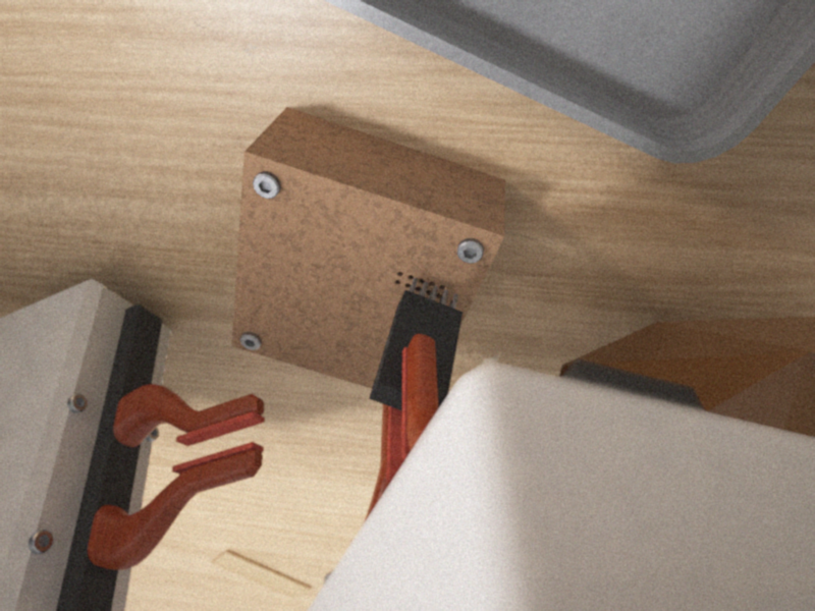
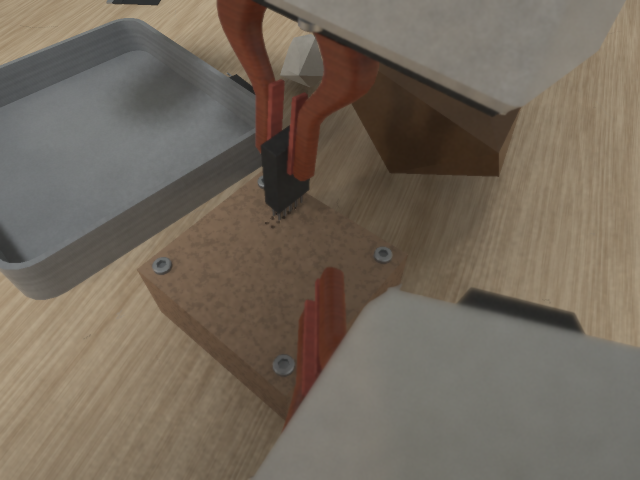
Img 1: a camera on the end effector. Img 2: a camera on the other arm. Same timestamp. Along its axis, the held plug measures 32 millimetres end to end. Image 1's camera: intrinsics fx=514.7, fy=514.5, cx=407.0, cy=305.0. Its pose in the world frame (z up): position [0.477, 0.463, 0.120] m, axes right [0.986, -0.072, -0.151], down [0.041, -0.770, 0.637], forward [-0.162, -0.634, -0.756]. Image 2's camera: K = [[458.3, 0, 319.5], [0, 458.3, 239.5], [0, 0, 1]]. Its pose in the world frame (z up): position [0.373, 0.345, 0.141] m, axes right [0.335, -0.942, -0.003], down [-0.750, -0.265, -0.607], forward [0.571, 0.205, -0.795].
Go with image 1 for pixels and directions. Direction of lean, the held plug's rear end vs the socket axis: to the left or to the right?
left

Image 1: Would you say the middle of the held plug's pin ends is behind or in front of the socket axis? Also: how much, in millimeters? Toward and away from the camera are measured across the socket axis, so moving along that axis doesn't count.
behind, 0.5 mm

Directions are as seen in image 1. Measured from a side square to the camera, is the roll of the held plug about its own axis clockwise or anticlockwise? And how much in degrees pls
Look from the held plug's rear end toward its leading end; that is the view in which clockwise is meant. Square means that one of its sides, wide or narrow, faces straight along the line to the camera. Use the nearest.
clockwise, 11°

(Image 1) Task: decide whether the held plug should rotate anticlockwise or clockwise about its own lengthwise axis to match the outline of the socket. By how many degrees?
anticlockwise, 4°

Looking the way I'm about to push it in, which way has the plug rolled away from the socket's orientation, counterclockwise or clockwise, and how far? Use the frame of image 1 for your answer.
Clockwise, 4°.

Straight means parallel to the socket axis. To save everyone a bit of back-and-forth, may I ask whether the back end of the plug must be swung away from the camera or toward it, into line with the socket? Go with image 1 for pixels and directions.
Toward

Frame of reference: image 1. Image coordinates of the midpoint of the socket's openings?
(419,285)

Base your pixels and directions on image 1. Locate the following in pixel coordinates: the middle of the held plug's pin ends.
(434,290)

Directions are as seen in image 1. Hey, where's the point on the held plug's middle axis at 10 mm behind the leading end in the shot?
(426,321)

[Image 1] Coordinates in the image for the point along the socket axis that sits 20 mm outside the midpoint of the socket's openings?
(406,345)

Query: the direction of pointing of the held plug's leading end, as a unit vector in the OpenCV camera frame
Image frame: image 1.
[0.20, -0.69, 0.70]

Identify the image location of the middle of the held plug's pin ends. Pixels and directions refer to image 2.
(287,208)

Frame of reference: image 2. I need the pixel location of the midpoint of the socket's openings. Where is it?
(280,215)

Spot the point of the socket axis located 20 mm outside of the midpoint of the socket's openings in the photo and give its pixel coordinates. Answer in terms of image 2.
(275,170)

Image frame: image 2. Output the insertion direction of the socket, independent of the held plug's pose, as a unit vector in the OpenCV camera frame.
[0.00, 0.61, 0.79]

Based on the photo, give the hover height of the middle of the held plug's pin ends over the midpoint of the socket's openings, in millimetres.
0.4 mm

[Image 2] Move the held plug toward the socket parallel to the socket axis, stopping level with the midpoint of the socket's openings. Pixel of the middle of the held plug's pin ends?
(287,208)

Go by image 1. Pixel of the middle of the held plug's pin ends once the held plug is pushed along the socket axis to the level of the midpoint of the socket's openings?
(434,289)

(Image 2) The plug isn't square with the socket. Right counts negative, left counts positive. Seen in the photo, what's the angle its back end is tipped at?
-2°
